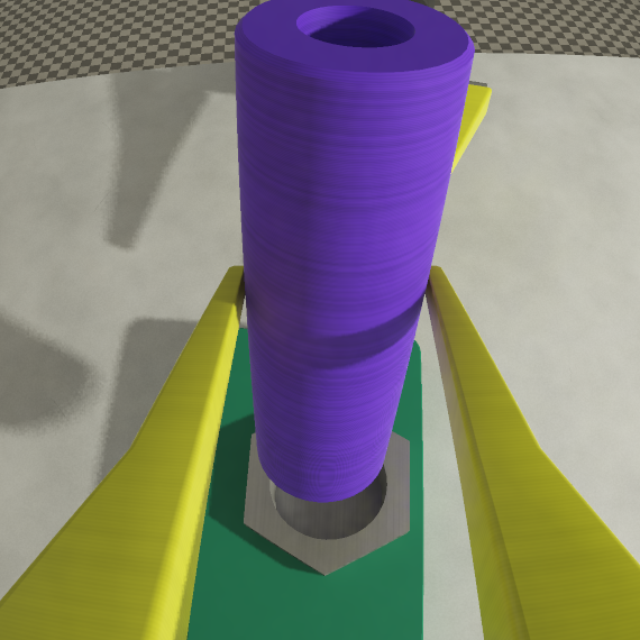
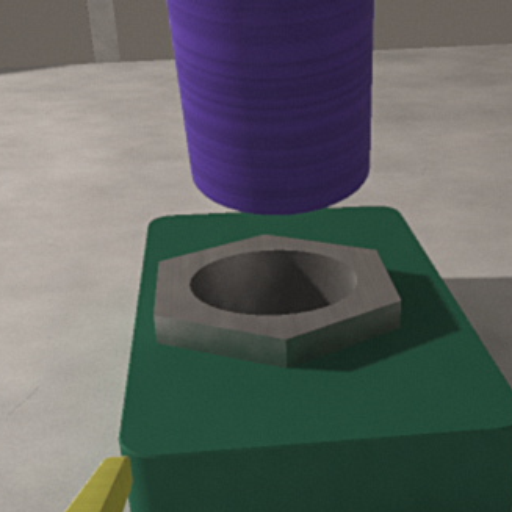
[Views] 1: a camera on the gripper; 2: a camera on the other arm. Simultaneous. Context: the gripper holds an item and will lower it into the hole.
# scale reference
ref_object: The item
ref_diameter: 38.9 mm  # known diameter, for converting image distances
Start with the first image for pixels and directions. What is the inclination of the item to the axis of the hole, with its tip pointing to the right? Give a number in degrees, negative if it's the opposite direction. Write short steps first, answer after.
Tip at (321, 444)
50 mm back along its center line: (330, 340)
If it were straight, that would be at (319, 384)
The difference has a component of 10.6 px to the right
At about 4.29 px/mm, that's 10.6 / 4.29 = 2.5 mm
Its top leans asin(2.5 / 50) = 3° that way, so its tip points to the left
=> -3

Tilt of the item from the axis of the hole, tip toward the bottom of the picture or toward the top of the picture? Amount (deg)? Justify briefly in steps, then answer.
Tip at (321, 444)
50 mm back along its center line: (330, 340)
If it were straight, that would be at (319, 384)
The difference has a component of 47.2 px toward the top of the picture
At about 3.9 px/mm, that's 47.2 / 3.9 = 12.1 mm
Its top leans asin(12.1 / 50) = 14° that way, so its tip points toward the bottom of the picture
=> down, 14°

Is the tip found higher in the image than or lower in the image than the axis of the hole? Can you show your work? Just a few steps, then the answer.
Tip at (321, 444), hole at (328, 482)
Gap along the axis ≈ 28.7 mm
Pushed straight in, it lands at (322, 467)
Its miss has a component of 15.5 px toward the top of the picture
Scale that way ≈ 2.77 px/mm
Offset = 15.5 / 2.77 = 5.6 mm
=> higher
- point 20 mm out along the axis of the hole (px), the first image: (328, 469)
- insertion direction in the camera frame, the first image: [-0.01, 0.57, 0.82]
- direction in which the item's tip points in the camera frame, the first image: [-0.06, 0.75, 0.66]
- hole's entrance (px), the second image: (273, 280)
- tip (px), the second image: (280, 165)
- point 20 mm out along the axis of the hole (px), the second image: (270, 198)
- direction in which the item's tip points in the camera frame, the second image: [0.01, 0.69, 0.73]
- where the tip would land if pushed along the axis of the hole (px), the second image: (285, 288)
